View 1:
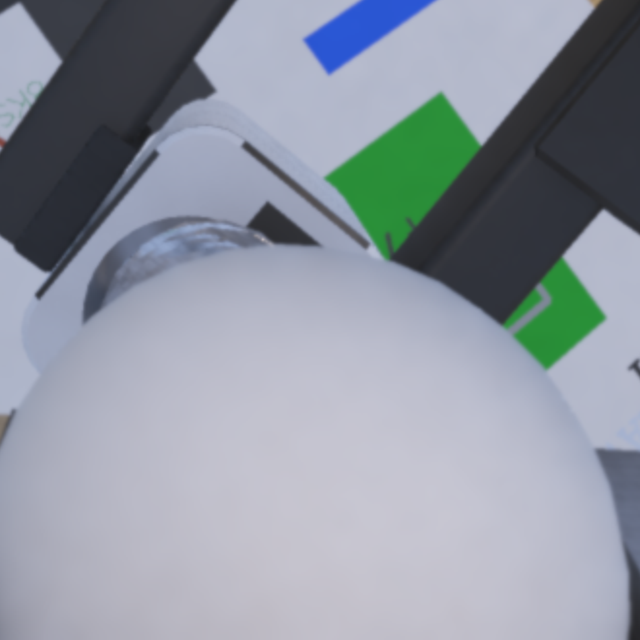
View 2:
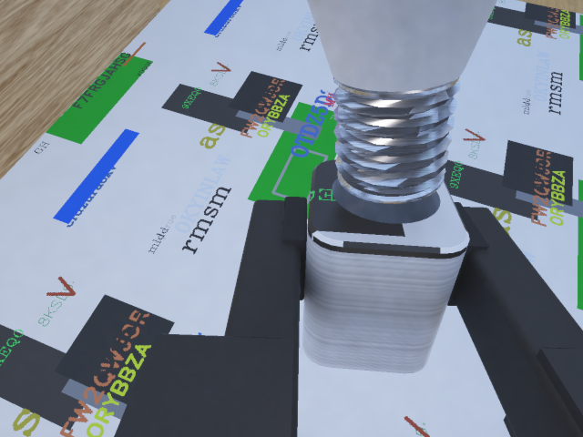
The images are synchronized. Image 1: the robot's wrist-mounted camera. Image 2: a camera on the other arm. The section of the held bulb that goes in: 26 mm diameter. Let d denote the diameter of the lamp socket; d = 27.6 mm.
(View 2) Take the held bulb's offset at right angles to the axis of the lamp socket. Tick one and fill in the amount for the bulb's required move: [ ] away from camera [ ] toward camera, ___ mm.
Away from camera, 3.0 mm

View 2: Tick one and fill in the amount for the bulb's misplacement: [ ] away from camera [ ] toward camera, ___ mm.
Toward camera, 3.0 mm

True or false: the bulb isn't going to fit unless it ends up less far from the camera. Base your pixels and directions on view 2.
False

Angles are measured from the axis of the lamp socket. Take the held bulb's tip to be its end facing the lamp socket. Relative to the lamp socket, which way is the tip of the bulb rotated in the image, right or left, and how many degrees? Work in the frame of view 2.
Right, 5 degrees

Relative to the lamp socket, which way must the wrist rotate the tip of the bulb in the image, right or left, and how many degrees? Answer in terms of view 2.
Left, 5 degrees

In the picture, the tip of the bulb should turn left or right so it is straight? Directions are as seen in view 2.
left

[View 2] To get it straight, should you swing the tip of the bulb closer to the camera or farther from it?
closer

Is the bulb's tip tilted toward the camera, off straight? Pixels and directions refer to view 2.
No.

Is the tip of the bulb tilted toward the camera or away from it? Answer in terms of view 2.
away
